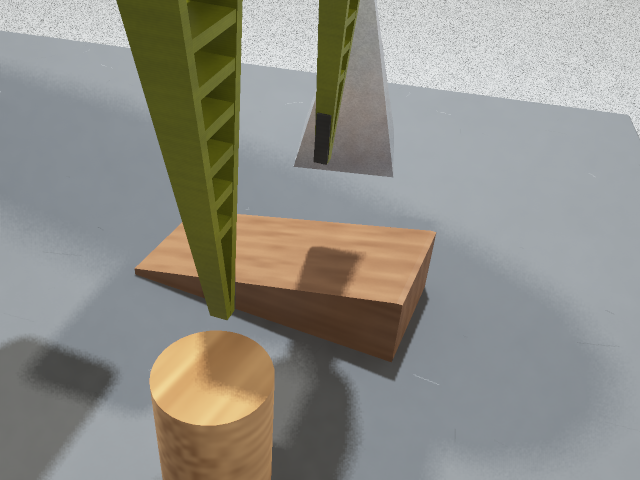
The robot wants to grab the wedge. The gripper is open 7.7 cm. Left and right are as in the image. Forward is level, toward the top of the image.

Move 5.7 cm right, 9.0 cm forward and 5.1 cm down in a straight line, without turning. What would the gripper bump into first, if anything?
The wedge
